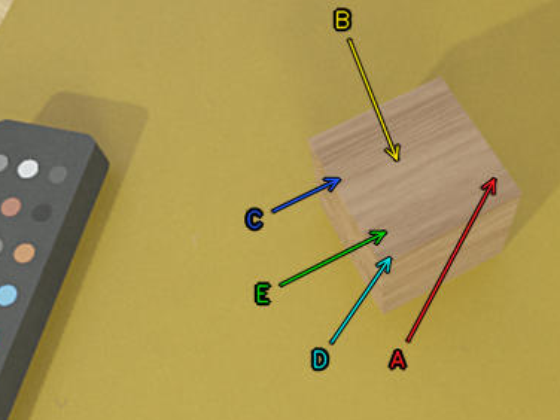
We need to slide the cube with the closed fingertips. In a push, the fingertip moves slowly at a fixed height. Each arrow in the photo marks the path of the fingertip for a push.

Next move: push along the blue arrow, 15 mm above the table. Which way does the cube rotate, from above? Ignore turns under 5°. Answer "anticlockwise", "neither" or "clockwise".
clockwise
